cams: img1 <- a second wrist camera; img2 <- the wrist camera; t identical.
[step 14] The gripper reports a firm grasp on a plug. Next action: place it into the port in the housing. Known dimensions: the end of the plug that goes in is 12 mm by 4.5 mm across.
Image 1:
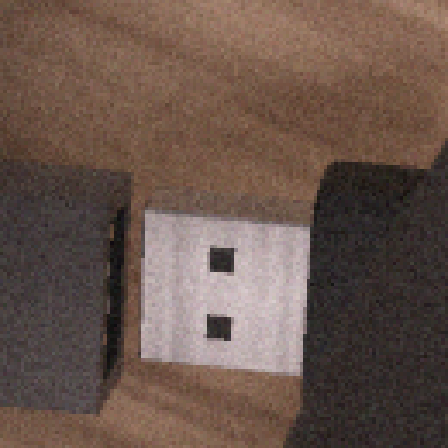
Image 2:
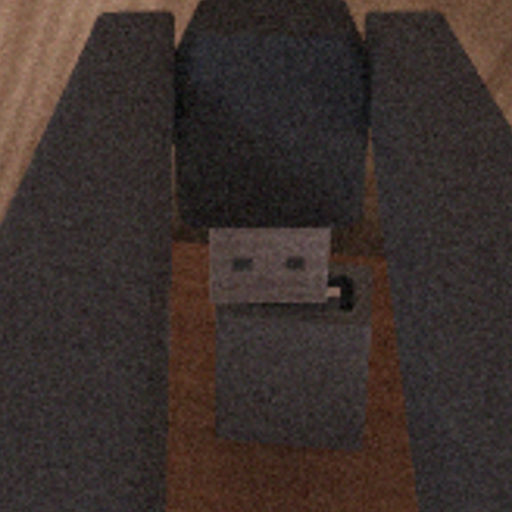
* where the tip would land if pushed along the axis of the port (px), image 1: (108, 268)
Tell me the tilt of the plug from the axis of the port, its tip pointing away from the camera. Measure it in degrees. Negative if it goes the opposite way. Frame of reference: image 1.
1.3
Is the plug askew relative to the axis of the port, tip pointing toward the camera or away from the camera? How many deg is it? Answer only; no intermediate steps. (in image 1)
away, 1.3°
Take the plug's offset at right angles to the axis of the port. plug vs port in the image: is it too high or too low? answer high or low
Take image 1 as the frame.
high
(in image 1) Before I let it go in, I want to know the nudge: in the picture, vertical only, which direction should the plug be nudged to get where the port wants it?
Down
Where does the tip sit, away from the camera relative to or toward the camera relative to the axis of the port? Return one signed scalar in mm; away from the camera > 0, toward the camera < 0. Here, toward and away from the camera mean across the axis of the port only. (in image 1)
-4
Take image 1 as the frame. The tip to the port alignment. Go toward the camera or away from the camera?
away
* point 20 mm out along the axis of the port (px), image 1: (387, 317)
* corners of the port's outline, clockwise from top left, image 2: (238, 268), (354, 277), (353, 312), (234, 302)
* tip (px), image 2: (267, 287)
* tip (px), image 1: (147, 271)
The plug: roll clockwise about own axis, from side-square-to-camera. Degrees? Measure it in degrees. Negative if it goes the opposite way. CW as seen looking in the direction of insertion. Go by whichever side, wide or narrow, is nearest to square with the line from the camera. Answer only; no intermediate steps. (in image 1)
-26.3
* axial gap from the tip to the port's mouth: 3 mm
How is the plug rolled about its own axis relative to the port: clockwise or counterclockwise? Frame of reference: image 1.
counterclockwise
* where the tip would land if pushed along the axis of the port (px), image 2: (266, 307)
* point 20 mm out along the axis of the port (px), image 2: (299, 142)
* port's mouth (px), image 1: (115, 291)
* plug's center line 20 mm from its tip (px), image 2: (270, 140)
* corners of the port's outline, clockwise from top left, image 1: (126, 201), (118, 358), (103, 383), (111, 221)
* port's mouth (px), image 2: (294, 289)
